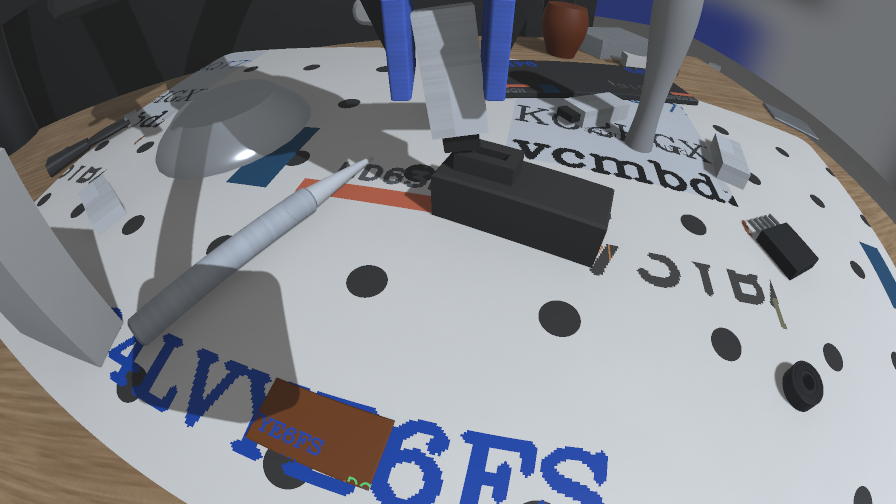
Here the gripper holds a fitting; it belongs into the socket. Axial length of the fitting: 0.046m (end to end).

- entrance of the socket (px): (490, 151)
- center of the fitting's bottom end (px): (462, 148)
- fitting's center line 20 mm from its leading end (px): (454, 91)
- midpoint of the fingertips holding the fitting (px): (447, 81)
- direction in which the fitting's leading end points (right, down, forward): [0.14, 0.74, 0.66]
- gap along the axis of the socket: 1.2 mm
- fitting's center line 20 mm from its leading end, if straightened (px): (465, 92)
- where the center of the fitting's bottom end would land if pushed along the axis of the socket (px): (462, 151)

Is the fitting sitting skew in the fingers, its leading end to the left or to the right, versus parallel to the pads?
right

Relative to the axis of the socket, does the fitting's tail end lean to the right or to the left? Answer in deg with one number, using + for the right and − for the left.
-10

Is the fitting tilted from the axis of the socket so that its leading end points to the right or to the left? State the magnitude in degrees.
10° right

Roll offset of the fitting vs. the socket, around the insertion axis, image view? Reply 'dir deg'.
ccw 26

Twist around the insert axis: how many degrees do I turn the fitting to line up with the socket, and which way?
26°, clockwise

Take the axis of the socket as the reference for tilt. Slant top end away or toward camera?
toward

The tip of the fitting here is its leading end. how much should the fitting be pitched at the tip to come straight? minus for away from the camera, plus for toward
-4°

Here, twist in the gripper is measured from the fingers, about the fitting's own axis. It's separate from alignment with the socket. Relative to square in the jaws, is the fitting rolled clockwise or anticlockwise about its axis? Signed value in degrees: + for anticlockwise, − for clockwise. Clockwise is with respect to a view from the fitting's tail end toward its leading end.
1

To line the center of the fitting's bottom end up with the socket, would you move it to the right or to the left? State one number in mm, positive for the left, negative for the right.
-9.2
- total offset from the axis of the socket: 9.3 mm
